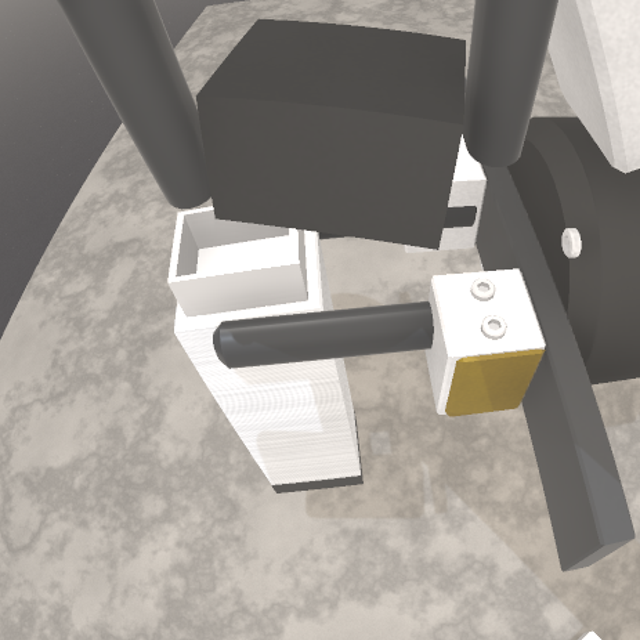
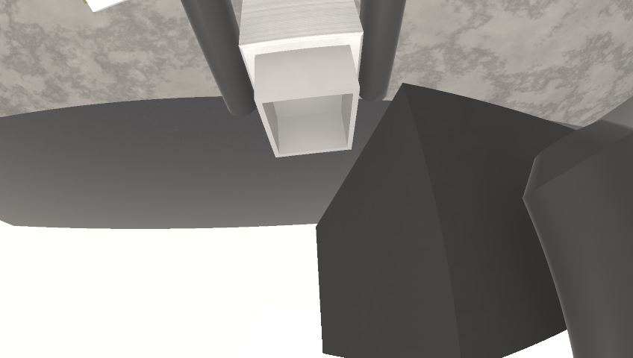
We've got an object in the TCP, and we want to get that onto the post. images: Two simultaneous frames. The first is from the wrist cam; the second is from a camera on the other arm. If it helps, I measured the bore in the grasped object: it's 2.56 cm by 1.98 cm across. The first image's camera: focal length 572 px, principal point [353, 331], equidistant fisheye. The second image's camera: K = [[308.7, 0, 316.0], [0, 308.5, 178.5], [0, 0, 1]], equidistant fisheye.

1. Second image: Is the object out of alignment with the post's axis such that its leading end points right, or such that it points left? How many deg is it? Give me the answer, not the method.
Right, 1 deg
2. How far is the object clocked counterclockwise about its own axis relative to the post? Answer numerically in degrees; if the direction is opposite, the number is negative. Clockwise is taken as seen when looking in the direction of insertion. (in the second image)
-15
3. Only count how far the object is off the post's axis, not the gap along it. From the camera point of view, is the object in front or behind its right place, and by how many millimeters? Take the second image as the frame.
In front, 18.9 mm
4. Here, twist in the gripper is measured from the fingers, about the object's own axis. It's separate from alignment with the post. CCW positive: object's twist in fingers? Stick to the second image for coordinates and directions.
-15°
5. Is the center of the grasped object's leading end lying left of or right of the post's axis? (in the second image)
Right
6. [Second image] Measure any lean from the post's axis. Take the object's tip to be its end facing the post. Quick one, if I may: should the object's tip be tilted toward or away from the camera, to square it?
Toward
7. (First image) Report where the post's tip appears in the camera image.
[233, 235]
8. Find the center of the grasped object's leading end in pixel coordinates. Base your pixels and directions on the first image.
[340, 179]
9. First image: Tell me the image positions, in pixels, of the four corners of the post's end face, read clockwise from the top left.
[177, 212], [295, 192], [299, 263], [167, 282]
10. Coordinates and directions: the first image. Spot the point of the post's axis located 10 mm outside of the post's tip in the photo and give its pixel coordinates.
[219, 196]
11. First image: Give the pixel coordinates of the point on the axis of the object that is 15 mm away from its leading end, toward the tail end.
[343, 85]
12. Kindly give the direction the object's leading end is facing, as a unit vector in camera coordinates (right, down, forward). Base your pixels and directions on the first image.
[-0.04, 0.60, 0.80]
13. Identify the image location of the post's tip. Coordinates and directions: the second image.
[310, 128]
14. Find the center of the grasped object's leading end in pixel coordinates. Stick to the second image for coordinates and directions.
[434, 183]
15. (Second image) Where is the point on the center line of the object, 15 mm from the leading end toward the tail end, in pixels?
[458, 308]
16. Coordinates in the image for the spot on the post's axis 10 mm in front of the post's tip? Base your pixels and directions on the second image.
[315, 172]
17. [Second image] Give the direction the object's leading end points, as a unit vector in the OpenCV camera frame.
[-0.05, -0.88, 0.48]
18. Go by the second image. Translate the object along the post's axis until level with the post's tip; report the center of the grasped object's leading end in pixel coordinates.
[395, 49]
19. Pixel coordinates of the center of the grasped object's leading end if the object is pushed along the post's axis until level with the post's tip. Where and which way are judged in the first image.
[354, 277]
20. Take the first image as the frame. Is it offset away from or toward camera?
Toward
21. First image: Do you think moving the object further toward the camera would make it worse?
Yes
